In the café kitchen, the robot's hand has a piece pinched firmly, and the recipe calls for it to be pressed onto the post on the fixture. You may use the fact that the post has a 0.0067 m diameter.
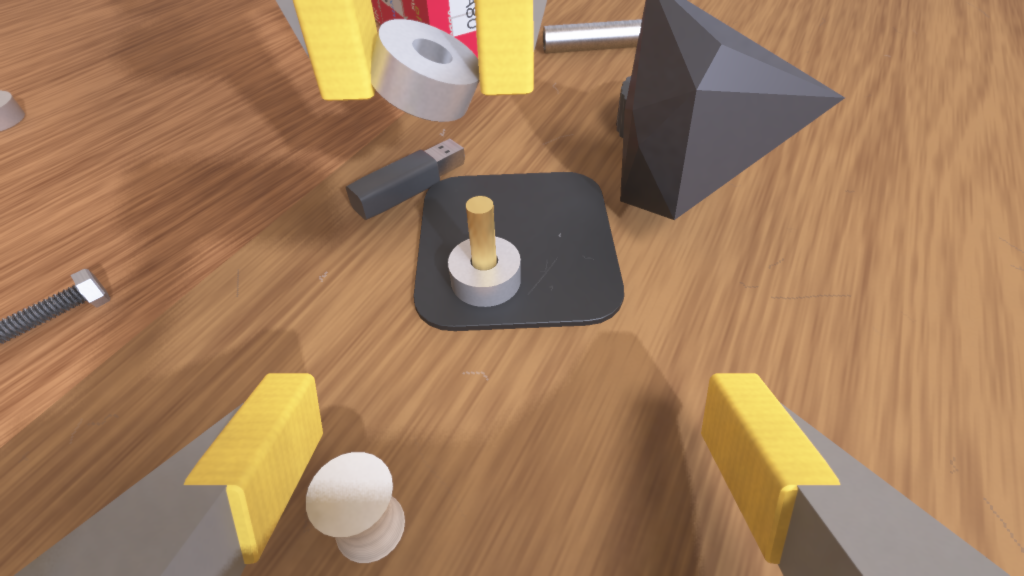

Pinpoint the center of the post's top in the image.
[479, 204]
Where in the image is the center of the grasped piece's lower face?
[419, 89]
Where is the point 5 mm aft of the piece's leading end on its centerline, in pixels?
[427, 66]
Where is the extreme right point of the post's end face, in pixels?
[493, 203]
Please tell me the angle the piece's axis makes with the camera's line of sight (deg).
61 degrees
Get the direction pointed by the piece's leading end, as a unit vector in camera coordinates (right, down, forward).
[-0.41, 0.62, 0.67]
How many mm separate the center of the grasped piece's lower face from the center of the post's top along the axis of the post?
33.9 mm
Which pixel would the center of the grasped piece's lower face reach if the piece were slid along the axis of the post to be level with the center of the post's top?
[440, 223]
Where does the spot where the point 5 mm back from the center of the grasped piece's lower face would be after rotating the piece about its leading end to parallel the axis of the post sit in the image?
[415, 64]
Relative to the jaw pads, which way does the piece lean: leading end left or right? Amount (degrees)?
left, 26 degrees
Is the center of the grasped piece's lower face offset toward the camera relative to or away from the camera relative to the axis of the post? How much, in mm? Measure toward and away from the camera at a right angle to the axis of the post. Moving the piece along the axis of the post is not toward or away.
toward, 5.2 mm
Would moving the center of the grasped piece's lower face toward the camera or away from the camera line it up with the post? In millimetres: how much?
away, 5.2 mm
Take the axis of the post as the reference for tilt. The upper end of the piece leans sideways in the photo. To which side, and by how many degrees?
Right, 25°
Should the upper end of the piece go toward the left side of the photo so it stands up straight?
Yes
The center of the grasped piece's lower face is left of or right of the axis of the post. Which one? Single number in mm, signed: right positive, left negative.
-9.9
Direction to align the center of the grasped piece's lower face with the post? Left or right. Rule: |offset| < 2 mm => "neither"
right
